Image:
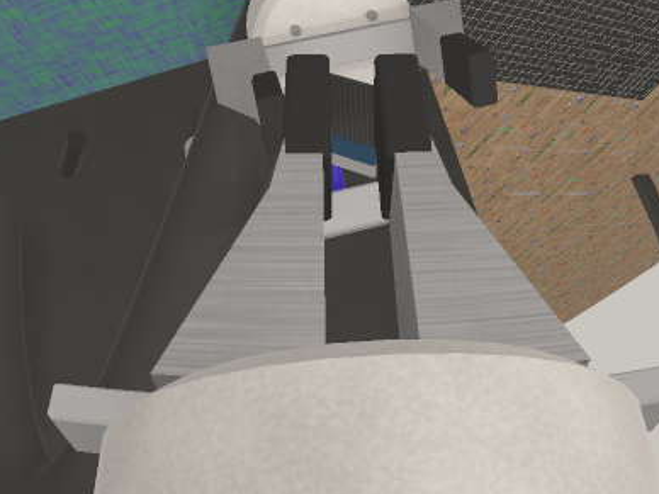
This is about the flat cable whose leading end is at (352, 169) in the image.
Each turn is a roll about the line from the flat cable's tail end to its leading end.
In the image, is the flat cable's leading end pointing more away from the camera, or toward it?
Away
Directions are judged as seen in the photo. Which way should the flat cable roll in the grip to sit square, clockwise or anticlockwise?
Anticlockwise
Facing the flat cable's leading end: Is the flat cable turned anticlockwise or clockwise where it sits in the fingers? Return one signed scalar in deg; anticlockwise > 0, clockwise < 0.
+28.3
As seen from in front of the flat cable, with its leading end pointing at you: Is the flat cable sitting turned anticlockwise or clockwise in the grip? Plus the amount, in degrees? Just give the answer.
28.3 degrees anticlockwise
